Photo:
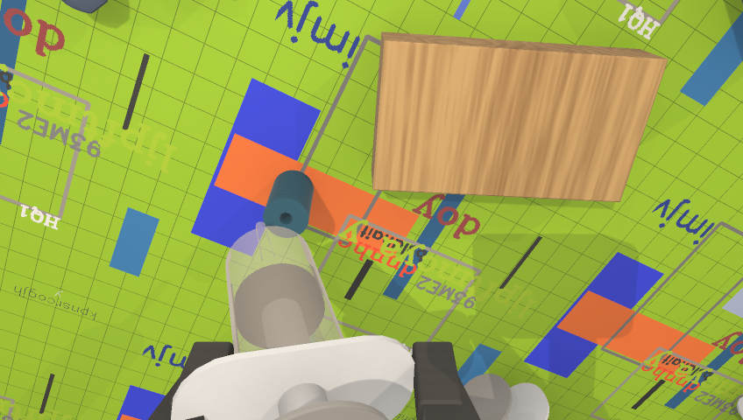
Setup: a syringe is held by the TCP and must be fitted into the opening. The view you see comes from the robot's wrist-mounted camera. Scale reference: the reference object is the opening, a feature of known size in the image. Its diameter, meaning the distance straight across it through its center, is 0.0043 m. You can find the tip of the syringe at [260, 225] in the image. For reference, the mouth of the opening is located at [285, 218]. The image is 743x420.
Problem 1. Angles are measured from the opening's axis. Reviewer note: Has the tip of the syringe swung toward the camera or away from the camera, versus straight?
The tip has swung 6° away from the camera.
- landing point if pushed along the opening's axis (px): [262, 218]
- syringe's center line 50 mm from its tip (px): [284, 326]
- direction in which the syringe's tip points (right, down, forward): [-0.30, -0.44, 0.85]
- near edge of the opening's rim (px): [287, 213]
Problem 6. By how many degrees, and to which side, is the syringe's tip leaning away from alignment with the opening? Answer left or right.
15 degrees, left
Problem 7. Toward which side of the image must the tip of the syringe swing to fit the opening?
Right
